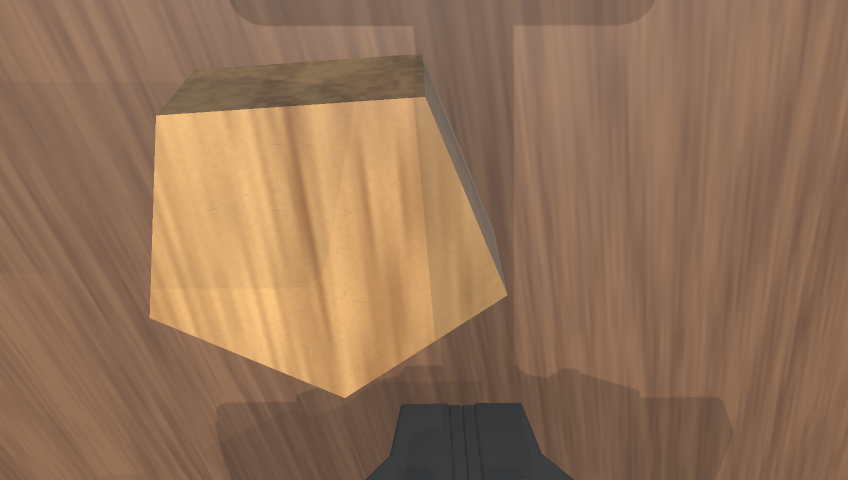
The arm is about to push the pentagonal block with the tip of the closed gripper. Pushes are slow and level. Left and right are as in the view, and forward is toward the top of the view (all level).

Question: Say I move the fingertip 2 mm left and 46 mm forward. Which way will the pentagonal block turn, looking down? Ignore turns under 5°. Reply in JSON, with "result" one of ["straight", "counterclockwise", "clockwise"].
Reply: {"result": "counterclockwise"}

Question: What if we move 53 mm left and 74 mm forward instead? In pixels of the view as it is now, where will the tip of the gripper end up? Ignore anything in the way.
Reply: [111, 111]
